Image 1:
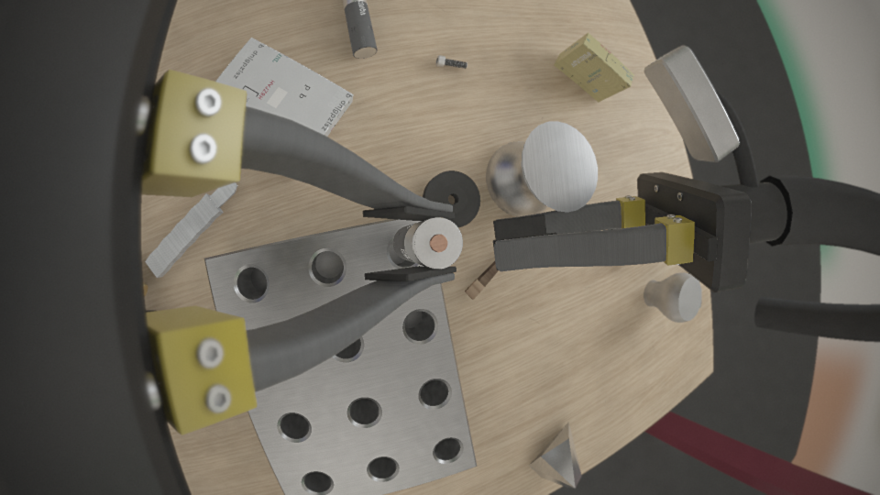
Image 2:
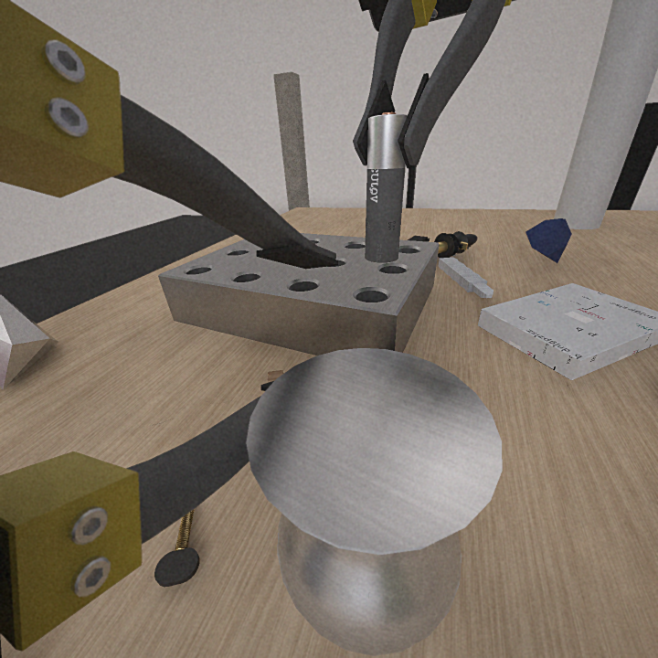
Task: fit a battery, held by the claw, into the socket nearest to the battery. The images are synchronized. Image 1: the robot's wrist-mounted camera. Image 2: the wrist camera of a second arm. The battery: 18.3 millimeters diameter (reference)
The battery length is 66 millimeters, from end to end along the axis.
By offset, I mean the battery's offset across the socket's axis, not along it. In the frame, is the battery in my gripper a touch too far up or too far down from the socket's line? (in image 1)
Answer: up
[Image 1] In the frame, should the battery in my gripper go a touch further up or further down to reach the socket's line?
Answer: down
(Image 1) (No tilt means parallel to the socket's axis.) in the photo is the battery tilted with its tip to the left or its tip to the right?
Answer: right
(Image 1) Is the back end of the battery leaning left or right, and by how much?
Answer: Left, 2.5°
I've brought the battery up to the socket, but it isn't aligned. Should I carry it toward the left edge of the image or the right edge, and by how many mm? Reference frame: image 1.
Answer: The right edge, 1.7 mm
